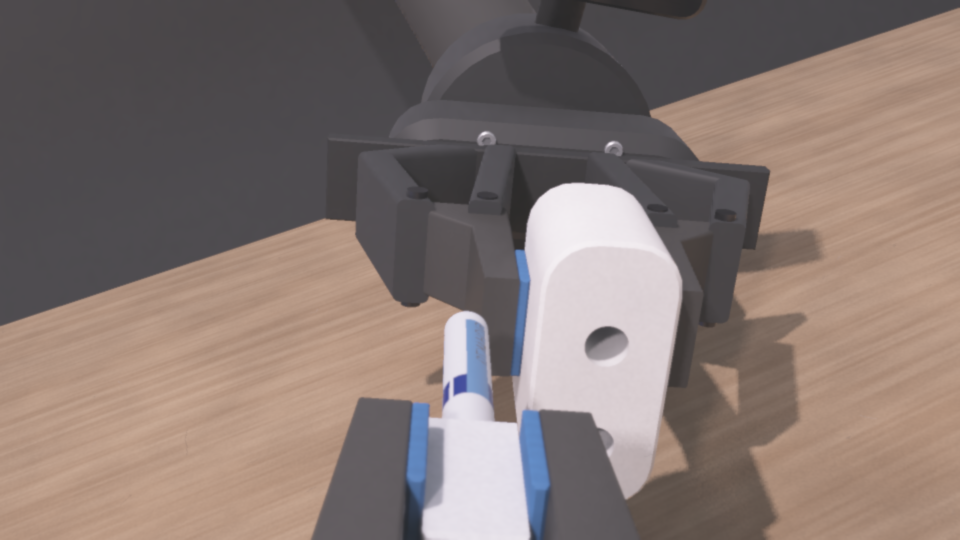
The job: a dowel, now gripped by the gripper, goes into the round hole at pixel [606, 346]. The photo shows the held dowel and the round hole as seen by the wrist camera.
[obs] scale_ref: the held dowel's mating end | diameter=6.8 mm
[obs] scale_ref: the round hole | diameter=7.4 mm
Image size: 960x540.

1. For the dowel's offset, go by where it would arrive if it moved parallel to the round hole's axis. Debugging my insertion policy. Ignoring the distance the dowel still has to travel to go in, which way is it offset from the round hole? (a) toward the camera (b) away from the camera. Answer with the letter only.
a
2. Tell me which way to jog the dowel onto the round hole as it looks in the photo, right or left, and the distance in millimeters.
Right, 21.8 millimeters
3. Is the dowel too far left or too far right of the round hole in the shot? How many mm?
Left, 21.8 mm
